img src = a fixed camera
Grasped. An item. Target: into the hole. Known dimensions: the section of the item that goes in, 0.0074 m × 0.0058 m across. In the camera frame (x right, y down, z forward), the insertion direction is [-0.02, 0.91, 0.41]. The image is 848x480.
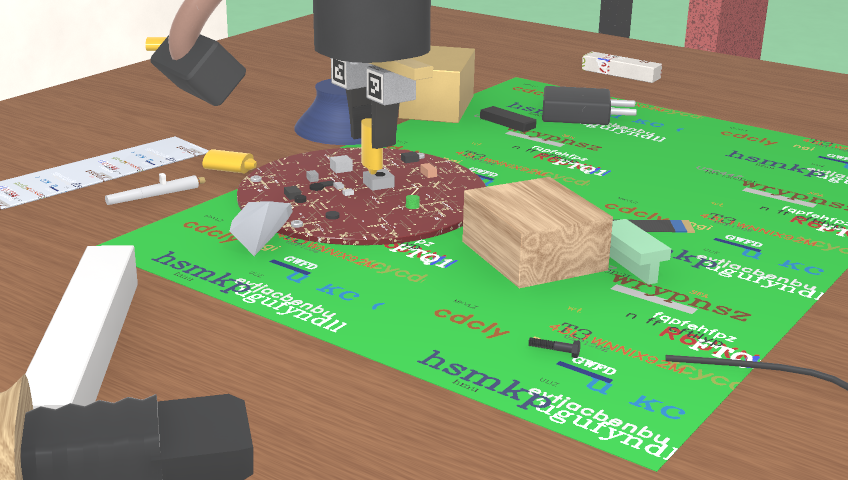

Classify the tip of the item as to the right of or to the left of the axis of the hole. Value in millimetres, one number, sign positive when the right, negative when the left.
-3.6
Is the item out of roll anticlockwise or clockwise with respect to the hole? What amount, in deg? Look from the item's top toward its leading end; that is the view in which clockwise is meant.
Can't tell exactly from this view: probably between 12 deg clockwise and 24 deg anticlockwise. I'd look again from closer, or from another side.
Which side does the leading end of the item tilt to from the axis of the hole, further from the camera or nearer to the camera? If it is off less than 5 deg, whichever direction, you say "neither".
neither
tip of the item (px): [372, 173]
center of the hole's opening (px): [378, 174]
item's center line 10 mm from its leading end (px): [372, 156]
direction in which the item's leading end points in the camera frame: [-0.02, 0.91, 0.41]
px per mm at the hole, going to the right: 1.8
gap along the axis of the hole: 1.5 mm
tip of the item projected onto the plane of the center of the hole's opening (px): [372, 175]
